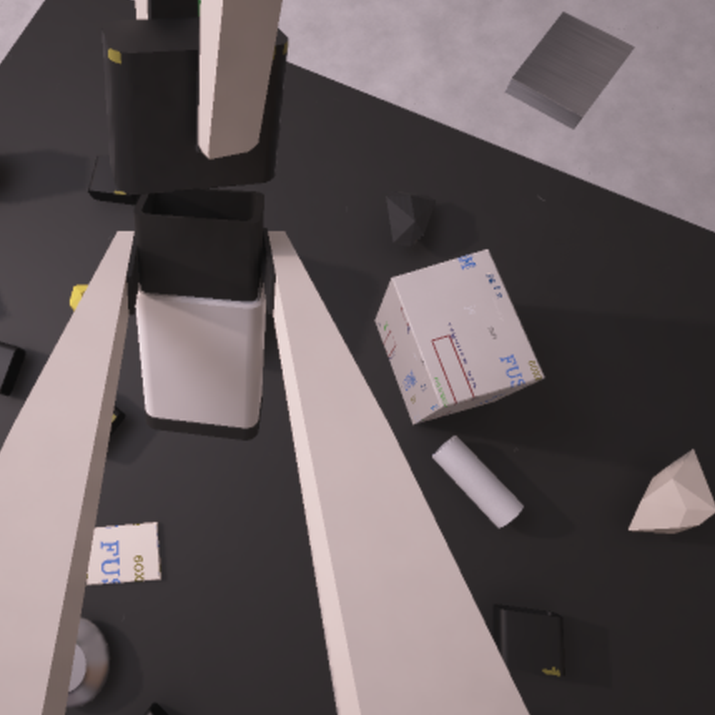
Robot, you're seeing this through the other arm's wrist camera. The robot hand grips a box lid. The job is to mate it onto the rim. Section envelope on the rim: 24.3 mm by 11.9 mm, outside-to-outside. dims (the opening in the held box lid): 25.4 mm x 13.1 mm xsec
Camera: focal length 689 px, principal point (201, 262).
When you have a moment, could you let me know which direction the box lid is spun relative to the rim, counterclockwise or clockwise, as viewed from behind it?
Counterclockwise
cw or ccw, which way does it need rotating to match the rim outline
cw
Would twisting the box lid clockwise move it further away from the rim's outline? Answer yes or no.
No
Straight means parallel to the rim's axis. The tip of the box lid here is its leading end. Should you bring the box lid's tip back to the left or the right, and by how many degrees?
The right, 2°
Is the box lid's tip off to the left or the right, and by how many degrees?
The left, 2°
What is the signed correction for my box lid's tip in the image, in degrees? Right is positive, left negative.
2°
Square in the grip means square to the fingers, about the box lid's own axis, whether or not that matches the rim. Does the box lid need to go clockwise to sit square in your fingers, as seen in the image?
No
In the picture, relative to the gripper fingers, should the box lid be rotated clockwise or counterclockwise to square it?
It should be rotated counterclockwise.
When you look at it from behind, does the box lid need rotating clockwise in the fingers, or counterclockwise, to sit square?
counterclockwise
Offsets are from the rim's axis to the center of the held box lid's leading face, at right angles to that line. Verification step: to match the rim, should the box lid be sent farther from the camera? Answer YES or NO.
YES
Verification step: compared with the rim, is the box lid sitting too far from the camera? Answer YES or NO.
NO
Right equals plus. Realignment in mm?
1.4 mm
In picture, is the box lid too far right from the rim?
No
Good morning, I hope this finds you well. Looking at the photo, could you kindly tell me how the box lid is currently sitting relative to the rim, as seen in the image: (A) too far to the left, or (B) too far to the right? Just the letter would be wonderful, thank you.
A
